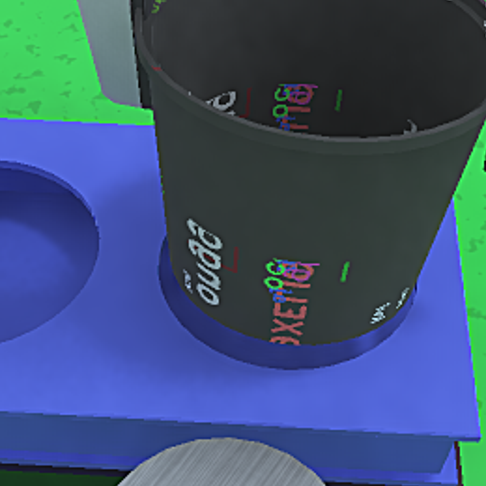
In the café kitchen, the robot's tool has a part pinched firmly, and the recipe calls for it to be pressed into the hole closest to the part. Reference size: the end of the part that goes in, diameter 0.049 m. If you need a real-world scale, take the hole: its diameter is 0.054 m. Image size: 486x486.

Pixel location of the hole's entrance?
(287, 264)
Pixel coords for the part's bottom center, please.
(293, 253)
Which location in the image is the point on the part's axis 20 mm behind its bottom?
(305, 168)
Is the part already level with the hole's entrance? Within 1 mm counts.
no
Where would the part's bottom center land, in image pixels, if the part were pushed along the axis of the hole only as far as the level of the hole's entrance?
(290, 279)
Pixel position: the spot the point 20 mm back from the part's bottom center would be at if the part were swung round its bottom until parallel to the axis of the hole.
(301, 174)
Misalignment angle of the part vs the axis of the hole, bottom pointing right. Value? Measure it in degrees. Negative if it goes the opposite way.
-1.8
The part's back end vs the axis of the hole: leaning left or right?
right
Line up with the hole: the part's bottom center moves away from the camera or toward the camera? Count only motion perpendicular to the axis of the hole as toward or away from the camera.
away
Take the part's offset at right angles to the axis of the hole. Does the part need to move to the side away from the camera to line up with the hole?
Yes
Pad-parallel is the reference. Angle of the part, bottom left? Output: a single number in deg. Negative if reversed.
1.1
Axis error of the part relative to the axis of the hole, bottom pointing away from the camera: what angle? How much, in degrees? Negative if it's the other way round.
-4.9
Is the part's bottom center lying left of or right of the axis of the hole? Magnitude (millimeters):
0.9 mm right
